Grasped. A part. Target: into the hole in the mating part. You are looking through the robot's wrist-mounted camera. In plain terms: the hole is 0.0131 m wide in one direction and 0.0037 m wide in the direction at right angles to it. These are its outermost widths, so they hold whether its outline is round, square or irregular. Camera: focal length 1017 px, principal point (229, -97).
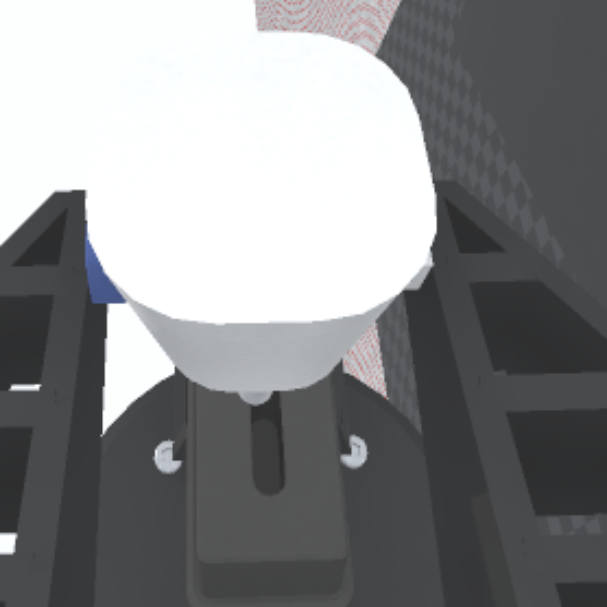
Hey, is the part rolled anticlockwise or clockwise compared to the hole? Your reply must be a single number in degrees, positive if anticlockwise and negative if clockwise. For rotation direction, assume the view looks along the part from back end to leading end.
0

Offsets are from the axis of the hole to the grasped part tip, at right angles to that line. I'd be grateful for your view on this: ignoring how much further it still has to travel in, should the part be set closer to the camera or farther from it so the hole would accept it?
farther

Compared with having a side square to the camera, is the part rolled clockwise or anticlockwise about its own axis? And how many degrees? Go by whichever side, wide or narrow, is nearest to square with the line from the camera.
anticlockwise, 4°
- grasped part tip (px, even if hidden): (252, 353)
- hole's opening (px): (267, 434)
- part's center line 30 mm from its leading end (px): (257, 180)
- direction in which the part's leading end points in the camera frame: [0.00, 0.77, 0.64]
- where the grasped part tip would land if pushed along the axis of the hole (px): (249, 447)
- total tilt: 0°
